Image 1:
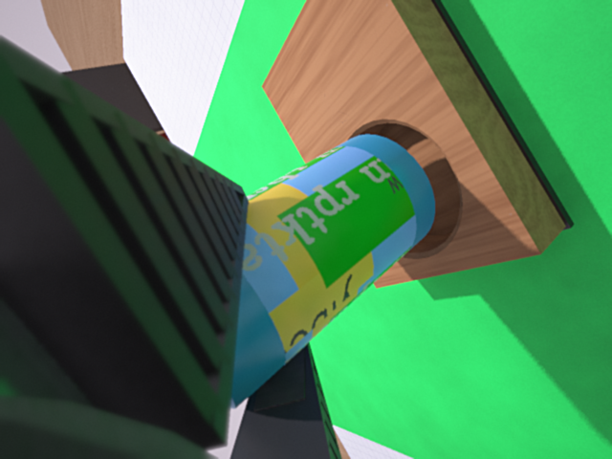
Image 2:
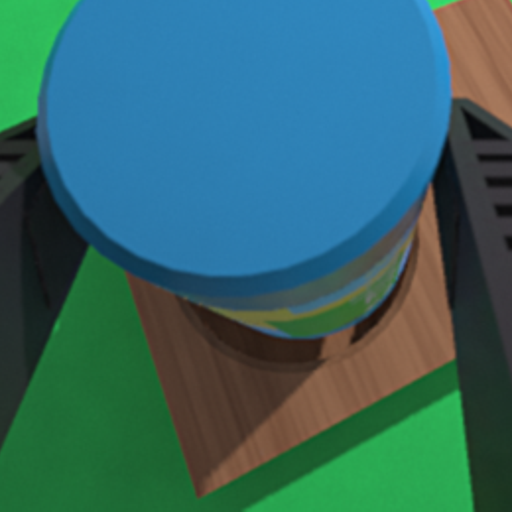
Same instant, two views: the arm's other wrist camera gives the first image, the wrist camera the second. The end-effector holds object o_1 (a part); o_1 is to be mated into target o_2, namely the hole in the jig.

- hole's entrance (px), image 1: (391, 193)
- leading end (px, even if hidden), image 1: (381, 191)
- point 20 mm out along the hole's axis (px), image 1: (360, 211)
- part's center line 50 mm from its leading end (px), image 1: (294, 253)
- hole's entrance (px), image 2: (295, 233)
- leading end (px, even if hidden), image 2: (306, 226)
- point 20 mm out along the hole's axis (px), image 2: (295, 217)
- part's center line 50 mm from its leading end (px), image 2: (284, 172)
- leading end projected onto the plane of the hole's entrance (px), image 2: (305, 229)
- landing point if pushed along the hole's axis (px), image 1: (388, 187)

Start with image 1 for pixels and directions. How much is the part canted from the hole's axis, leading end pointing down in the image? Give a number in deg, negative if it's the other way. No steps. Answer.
-5

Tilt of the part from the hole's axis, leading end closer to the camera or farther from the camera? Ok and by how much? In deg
closer, 2 deg

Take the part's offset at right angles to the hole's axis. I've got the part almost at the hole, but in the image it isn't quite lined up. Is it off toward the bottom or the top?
top

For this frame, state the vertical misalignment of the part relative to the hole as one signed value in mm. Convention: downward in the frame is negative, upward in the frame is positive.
+3 mm

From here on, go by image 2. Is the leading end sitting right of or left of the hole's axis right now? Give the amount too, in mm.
right, 3 mm

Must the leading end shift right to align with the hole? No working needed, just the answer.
no

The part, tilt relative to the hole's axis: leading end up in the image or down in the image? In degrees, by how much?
0 deg
